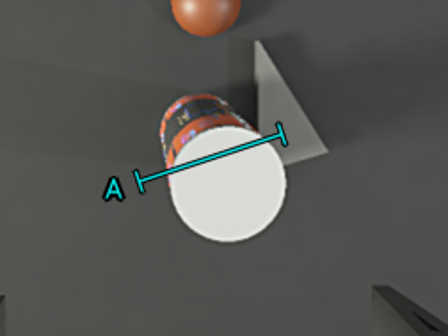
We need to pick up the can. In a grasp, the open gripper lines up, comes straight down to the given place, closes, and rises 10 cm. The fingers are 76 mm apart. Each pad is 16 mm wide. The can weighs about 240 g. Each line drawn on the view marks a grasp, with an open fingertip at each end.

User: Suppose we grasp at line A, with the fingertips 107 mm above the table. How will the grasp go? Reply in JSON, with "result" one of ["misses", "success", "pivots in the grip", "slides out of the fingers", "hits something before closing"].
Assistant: {"result": "success"}
